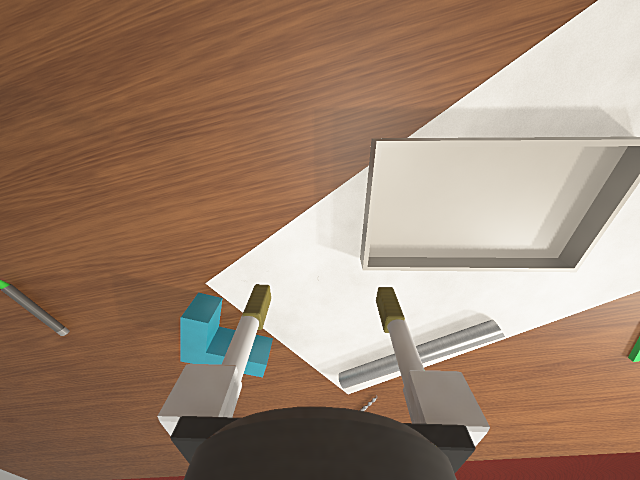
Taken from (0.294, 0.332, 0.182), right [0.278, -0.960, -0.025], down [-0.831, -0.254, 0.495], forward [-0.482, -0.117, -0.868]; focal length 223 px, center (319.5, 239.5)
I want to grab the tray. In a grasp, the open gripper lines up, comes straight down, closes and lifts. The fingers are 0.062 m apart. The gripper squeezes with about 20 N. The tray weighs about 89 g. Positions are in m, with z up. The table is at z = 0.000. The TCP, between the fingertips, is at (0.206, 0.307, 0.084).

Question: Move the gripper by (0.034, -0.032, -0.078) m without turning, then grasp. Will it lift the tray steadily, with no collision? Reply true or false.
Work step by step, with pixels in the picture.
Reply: Open fingertips: (335, 206) and (410, 207)
Their height above the table: 0.006 m
Way in: clear.
The fingers overlap it by 0.013 m from their tips.
Width at the pads: 0.004 m
Once gripped, the pads press on it head-on.
Weight: about 89 g
Center of mass: (479, 209), 0.092 m horizontally from the middle of where it's gripped
The pads can hold that.
Answer: true

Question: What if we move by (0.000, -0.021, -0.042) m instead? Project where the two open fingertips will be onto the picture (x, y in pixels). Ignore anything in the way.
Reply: (310, 259) and (391, 261)

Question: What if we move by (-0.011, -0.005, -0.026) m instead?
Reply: (283, 279) and (370, 281)

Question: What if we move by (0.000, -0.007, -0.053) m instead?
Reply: (293, 247) and (371, 248)

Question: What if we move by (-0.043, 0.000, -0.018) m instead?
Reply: (266, 315) and (348, 317)
